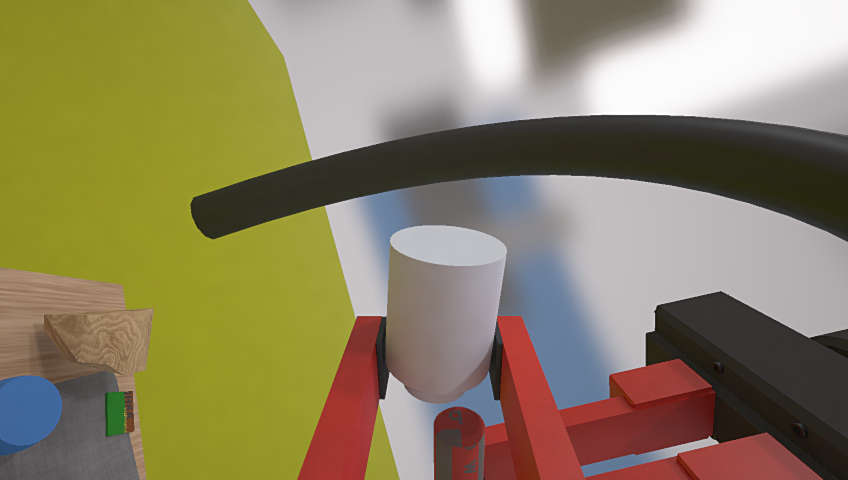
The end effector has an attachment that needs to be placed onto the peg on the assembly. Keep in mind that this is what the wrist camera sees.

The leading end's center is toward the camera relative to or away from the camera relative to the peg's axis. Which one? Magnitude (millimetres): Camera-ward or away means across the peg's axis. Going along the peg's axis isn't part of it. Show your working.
Leading end at (434, 381), peg at (459, 421)
Gap along the axis ≈ 10.1 mm
Pushed straight on, it lands at (434, 403)
Its miss has a component of 17.6 px away from the camera
Scale that way ≈ 2.03 px/mm
Offset = 17.6 / 2.03 = 8.7 mm
So: away, 8.7 mm
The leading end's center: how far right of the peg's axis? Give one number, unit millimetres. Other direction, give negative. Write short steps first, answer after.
Leading end at (434, 381), peg at (459, 421)
Gap along the axis ≈ 10.1 mm
Pushed straight on, it lands at (434, 403)
Its miss has a component of 24.4 px left
Scale that way ≈ 2.74 px/mm
Offset = 24.4 / 2.74 = 8.9 mm
So: -8.9
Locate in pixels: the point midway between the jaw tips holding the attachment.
(438, 342)
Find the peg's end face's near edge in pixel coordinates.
(459, 437)
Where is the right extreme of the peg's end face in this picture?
(479, 421)
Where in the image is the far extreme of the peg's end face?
(458, 406)
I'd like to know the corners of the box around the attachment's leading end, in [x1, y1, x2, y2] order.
[402, 360, 466, 404]
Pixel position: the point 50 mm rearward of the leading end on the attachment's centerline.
(447, 255)
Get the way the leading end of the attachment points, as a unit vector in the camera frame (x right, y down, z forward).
[-0.07, 0.94, 0.33]
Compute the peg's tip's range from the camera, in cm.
15.2 cm
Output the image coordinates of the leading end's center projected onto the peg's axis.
(459, 398)
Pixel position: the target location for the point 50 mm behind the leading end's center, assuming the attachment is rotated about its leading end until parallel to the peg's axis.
(433, 254)
